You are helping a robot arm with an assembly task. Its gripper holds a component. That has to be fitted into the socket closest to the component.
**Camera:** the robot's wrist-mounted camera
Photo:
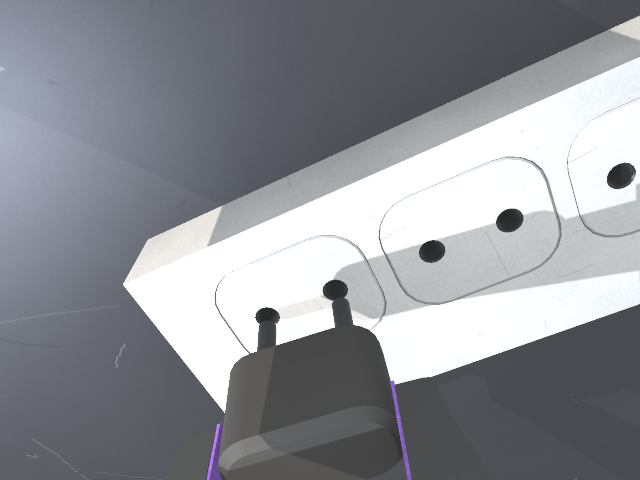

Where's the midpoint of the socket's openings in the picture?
(300, 303)
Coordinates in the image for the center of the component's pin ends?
(303, 315)
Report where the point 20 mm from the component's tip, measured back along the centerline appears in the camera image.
(307, 369)
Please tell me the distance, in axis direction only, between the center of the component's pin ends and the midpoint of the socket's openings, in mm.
3.5
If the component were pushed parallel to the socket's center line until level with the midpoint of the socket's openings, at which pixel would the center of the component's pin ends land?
(303, 307)
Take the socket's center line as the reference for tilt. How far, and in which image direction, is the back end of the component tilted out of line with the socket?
3° to the right
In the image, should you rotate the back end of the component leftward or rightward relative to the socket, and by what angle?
Leftward, 3°
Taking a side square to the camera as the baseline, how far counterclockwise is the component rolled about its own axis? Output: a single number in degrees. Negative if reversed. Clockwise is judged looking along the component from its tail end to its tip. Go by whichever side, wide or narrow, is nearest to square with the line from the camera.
16
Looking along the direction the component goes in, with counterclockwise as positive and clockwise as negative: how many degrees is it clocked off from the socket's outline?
-7°
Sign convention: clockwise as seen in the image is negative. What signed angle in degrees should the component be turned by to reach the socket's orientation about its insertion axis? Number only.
7
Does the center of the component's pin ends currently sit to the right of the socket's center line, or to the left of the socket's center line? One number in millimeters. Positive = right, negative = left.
0.8
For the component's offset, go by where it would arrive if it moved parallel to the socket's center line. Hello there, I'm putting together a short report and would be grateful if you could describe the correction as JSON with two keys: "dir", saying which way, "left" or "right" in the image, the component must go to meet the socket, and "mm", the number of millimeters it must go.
{"dir": "left", "mm": 0.8}
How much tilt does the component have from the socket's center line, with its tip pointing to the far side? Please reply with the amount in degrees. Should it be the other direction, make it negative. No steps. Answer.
3
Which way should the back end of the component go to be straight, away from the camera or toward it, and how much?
Away from the camera, 3 degrees.
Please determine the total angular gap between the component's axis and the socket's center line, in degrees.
4
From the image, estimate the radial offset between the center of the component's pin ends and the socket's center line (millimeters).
1.2
